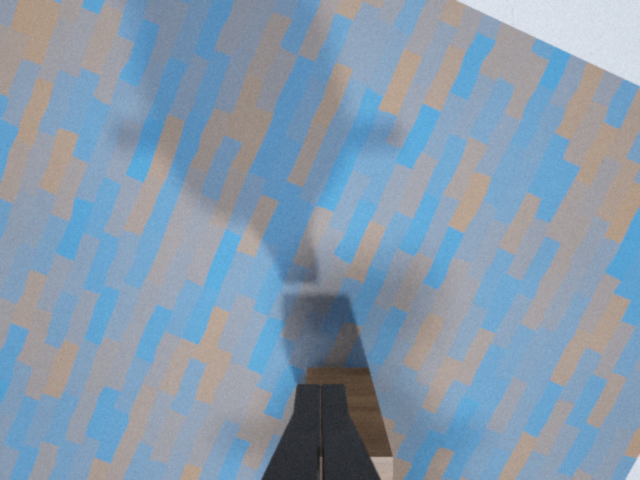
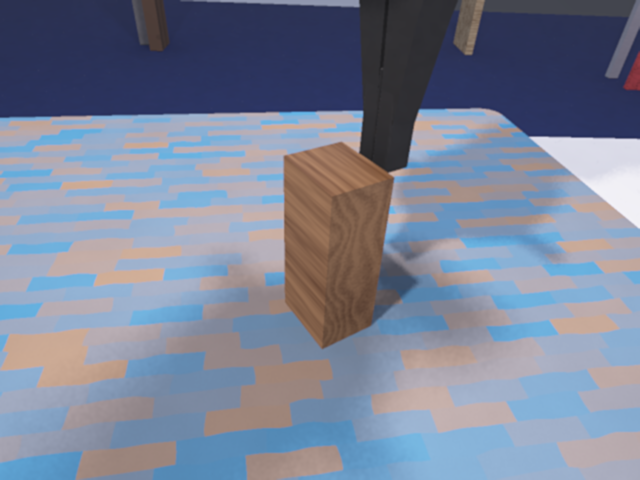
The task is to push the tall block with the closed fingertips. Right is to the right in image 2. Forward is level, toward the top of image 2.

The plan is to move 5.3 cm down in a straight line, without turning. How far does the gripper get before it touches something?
All the way
